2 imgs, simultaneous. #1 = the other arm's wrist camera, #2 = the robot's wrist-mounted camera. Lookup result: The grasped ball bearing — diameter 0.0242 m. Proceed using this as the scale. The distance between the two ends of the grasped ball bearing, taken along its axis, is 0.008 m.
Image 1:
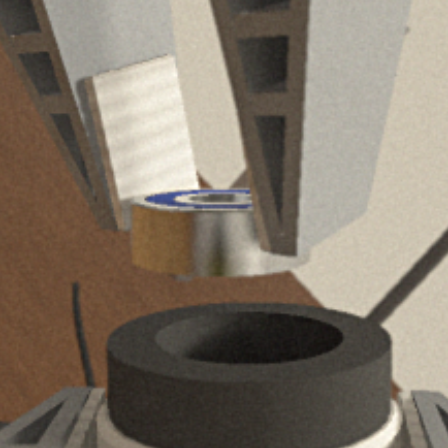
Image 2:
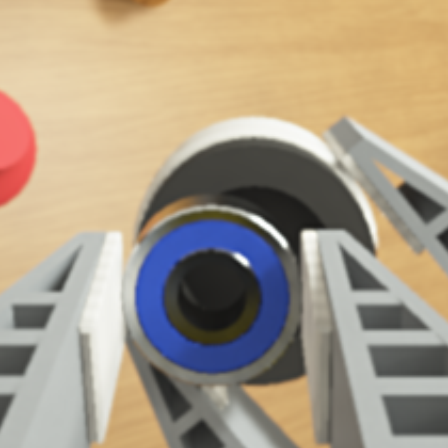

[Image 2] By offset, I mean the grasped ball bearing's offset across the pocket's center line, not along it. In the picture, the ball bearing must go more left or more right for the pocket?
More right
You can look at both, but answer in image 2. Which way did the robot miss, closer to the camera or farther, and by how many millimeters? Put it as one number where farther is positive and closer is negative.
-0.8 mm
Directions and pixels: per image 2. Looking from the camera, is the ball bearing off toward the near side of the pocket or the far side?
Near side
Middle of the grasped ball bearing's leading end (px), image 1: [221, 257]
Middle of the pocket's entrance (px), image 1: [250, 335]
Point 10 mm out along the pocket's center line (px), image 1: [249, 260]
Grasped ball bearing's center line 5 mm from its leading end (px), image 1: [221, 220]
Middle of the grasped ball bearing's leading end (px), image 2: [213, 278]
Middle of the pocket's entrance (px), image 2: [254, 266]
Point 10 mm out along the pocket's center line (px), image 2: [255, 287]
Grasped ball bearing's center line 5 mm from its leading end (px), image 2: [212, 290]
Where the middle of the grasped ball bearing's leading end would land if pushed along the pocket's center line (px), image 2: [215, 259]
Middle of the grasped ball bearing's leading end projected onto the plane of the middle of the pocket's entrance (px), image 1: [222, 325]
